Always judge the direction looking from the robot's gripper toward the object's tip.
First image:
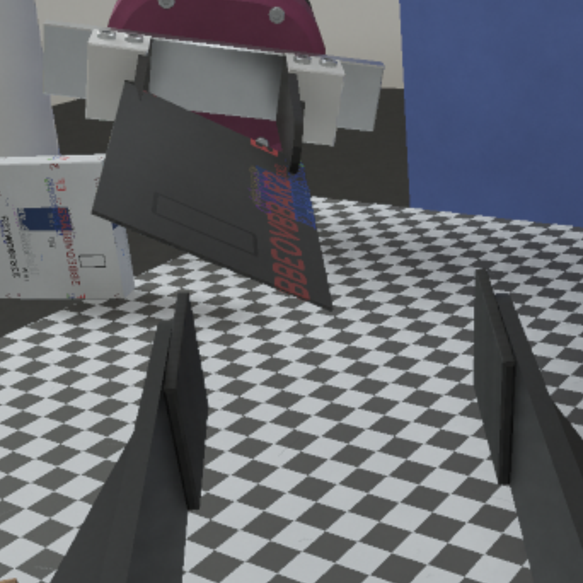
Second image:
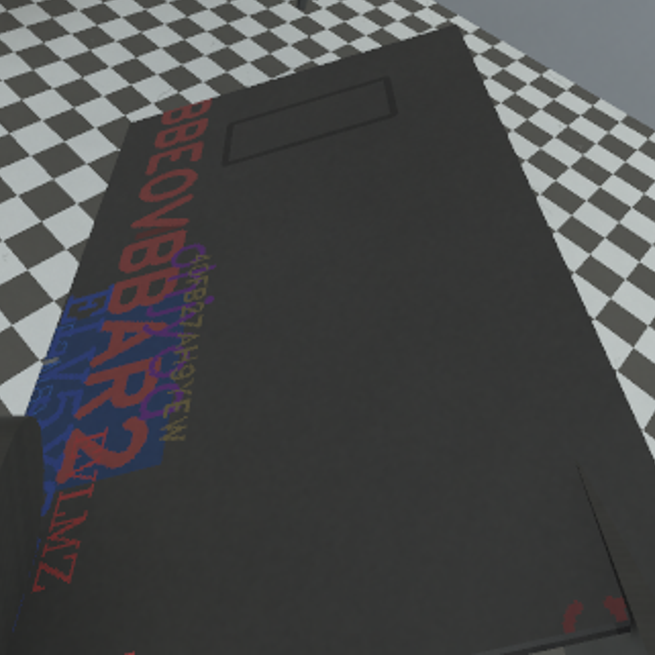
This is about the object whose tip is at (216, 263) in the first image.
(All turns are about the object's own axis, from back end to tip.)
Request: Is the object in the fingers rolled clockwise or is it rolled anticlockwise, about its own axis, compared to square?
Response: Anticlockwise
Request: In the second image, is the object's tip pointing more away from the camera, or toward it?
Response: Away
